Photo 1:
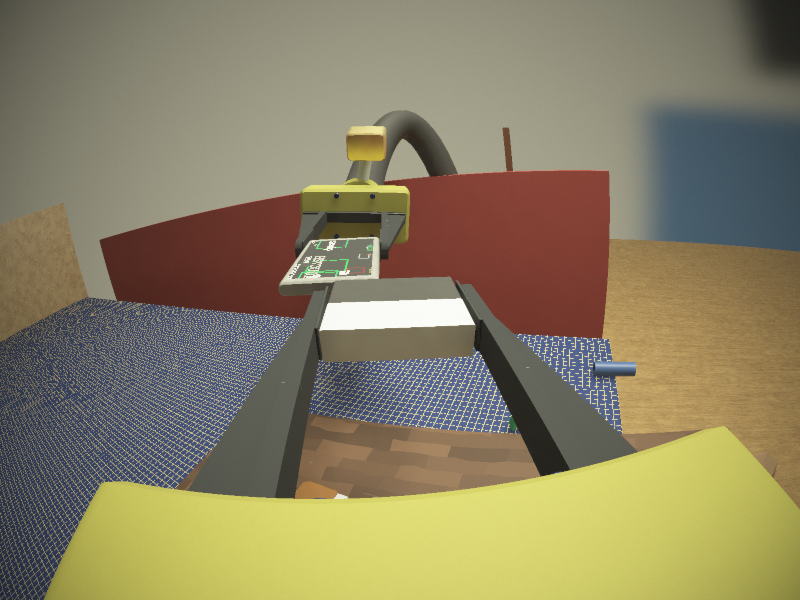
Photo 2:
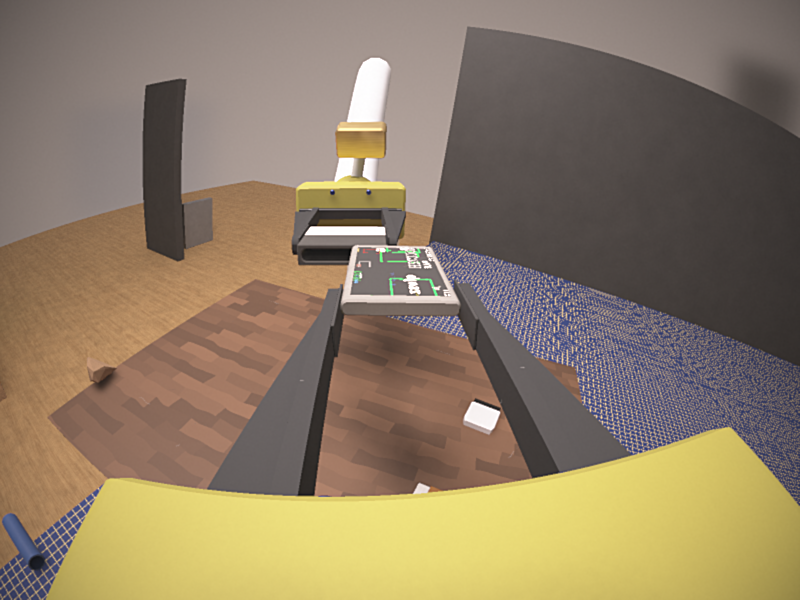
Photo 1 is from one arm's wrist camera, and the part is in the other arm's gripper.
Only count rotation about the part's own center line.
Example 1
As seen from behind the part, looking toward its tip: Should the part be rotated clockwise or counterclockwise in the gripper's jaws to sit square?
counterclockwise
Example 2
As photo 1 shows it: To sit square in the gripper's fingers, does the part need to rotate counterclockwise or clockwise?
clockwise
